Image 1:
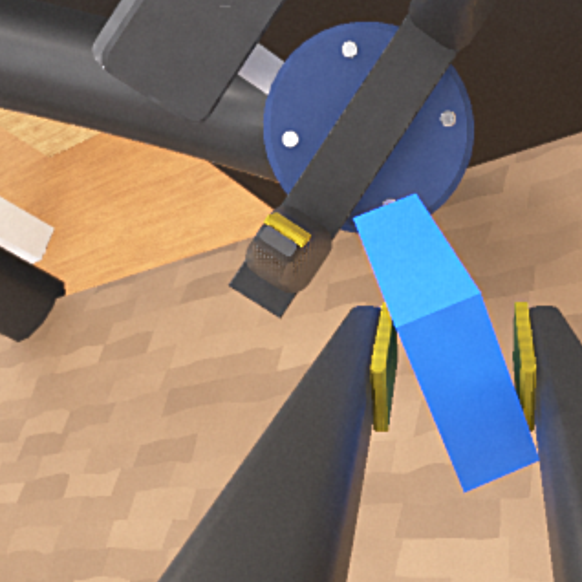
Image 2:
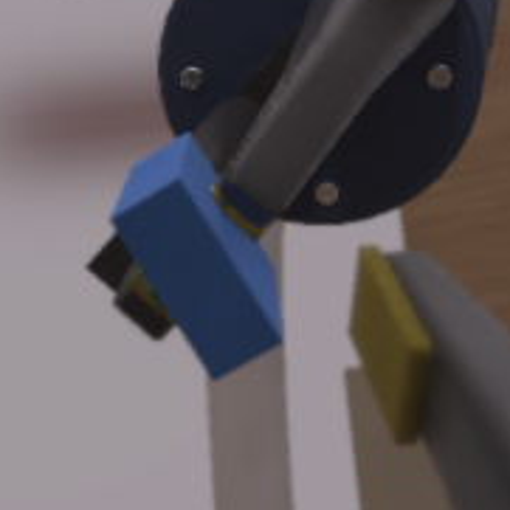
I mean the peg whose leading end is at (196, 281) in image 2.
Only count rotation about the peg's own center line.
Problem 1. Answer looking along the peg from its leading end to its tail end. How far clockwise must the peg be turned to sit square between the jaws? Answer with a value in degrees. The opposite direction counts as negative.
-19
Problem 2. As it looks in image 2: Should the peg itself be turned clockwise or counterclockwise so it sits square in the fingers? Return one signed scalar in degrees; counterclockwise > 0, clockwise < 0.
19
